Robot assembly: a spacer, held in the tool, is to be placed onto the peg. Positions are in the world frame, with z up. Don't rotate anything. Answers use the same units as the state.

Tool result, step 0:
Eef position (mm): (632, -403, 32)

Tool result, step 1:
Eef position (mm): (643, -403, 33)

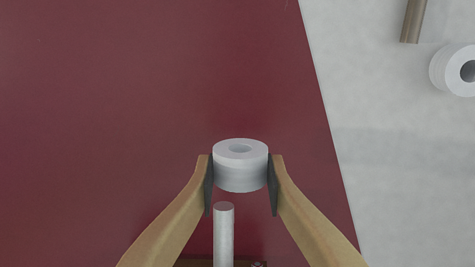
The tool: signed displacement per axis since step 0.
(11, 0, 1)

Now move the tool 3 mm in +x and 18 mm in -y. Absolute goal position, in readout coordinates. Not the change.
(646, -421, 33)
